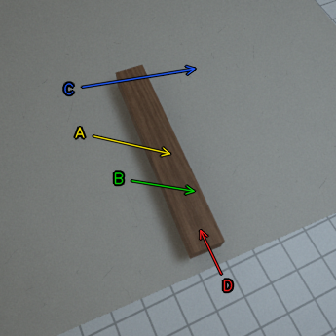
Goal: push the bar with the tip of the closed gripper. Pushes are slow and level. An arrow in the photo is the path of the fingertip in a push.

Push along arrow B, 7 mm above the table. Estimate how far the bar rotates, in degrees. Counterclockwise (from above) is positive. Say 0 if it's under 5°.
19
